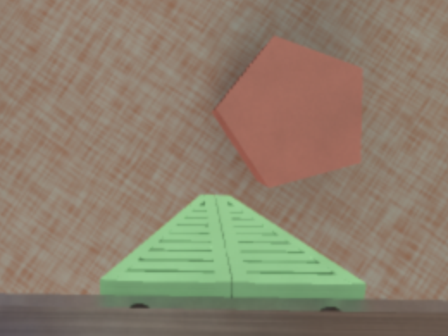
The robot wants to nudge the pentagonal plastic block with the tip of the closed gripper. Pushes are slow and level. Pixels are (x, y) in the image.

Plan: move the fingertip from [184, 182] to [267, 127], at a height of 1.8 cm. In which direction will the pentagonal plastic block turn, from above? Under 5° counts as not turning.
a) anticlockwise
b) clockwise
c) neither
c
